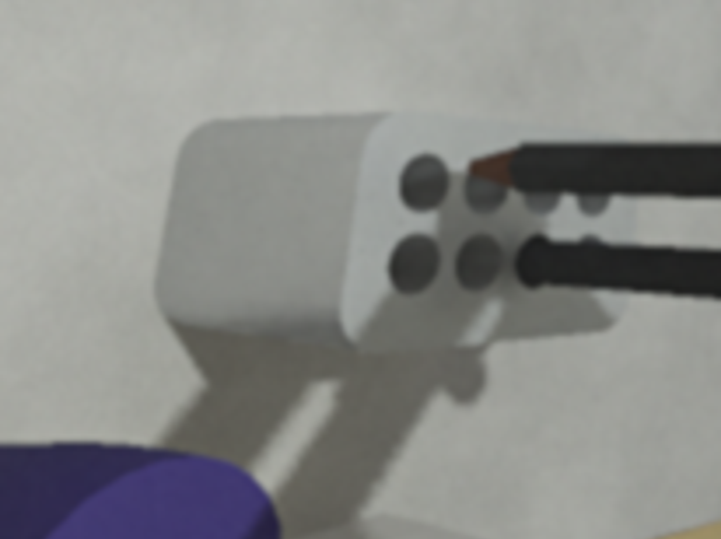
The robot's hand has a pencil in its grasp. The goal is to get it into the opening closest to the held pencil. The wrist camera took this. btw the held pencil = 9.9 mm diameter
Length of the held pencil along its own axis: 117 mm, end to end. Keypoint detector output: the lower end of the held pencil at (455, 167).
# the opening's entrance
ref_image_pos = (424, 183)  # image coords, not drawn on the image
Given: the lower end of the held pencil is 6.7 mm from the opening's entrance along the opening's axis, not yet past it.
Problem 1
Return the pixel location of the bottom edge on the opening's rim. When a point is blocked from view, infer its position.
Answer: (421, 213)

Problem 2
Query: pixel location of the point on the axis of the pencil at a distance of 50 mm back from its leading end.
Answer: (661, 170)

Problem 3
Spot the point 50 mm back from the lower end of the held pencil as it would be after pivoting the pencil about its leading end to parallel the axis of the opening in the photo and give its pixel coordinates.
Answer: (660, 167)

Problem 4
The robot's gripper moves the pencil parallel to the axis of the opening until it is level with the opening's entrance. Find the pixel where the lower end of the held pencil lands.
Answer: (432, 166)

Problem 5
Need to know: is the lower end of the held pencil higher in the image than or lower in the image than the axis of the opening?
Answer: Higher

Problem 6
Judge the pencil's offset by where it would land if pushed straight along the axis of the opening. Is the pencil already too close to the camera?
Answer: No
